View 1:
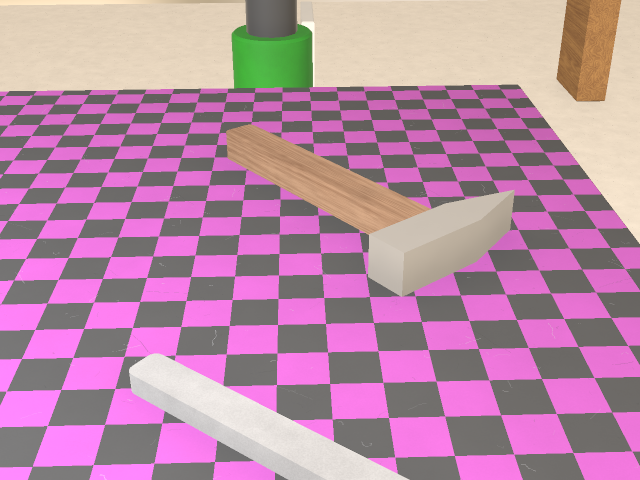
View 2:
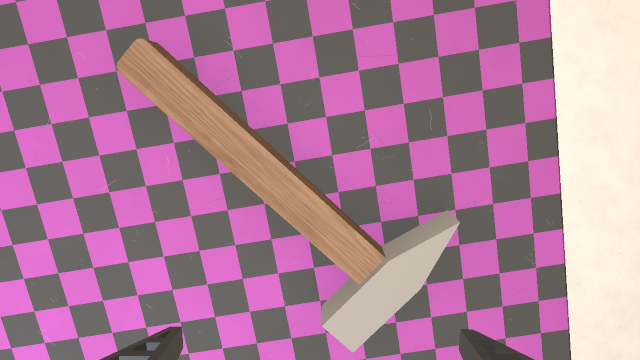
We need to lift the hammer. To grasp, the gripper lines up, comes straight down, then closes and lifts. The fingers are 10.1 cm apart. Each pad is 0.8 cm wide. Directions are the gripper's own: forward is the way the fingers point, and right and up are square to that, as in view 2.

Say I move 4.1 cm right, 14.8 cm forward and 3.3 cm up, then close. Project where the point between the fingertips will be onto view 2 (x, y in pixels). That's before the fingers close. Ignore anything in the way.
(383, 172)

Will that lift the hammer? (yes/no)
no
